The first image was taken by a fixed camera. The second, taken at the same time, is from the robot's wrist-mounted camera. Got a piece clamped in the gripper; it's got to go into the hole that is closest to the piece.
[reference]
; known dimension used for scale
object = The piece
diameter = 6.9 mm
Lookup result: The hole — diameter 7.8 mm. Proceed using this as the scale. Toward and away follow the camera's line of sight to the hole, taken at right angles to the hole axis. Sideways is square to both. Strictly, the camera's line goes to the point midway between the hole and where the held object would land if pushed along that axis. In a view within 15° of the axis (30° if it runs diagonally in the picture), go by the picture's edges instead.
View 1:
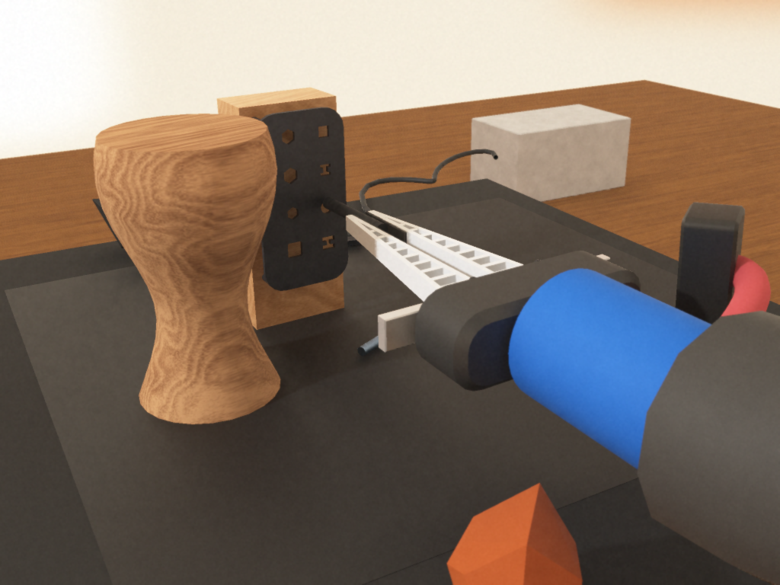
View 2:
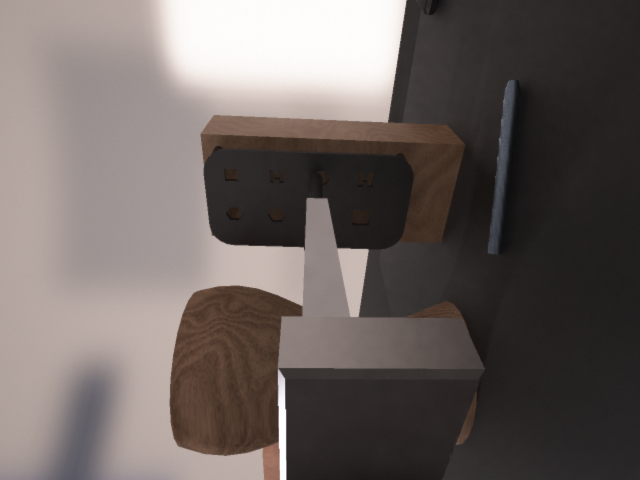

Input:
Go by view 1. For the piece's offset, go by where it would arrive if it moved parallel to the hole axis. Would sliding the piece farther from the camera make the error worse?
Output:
No
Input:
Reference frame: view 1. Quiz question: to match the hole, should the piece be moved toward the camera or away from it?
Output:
Away from it
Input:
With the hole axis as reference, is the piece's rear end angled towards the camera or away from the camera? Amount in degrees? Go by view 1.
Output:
towards, 1°
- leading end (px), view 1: x=328, y=202
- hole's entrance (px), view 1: x=327, y=207
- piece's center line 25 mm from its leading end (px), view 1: x=348, y=213
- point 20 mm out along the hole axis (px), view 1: x=343, y=216
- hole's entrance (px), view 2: x=321, y=178
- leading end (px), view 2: x=315, y=179
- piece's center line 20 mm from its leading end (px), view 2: x=314, y=197
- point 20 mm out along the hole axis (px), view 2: x=322, y=196
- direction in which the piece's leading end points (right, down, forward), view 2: [0.00, -0.54, 0.84]
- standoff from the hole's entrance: 1.4 mm
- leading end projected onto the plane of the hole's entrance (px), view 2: x=315, y=178
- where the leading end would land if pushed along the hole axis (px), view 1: x=327, y=202
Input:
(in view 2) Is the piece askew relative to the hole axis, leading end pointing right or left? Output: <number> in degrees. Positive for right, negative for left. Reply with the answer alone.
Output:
1
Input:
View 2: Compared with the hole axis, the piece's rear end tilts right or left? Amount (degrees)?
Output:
left, 1°
